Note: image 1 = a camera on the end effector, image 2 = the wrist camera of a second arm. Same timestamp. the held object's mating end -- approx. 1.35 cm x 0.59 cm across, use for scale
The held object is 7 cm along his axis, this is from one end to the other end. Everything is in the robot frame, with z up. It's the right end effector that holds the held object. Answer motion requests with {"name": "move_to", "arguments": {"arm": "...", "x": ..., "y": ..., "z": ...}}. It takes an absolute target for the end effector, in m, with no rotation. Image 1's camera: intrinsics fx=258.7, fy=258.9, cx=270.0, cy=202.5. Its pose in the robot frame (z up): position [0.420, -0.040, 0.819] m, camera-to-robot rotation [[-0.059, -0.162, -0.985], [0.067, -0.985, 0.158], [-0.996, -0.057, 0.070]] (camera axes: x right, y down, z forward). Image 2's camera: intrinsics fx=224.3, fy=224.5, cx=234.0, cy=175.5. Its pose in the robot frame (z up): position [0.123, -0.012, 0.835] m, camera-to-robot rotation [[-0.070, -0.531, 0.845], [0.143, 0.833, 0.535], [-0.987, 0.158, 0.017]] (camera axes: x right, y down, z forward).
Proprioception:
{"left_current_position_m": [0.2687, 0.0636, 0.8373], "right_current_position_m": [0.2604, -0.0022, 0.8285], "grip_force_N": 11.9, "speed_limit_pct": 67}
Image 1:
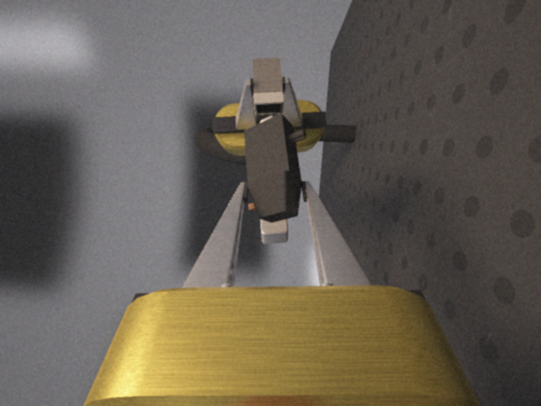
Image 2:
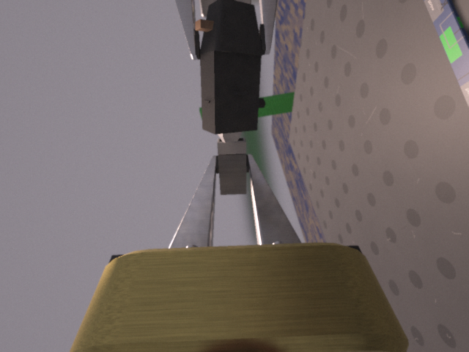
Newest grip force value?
11.9 N
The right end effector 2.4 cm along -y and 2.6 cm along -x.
{"name": "move_to", "arguments": {"arm": "right", "x": 0.2344, "y": -0.0262, "z": 0.8285}}
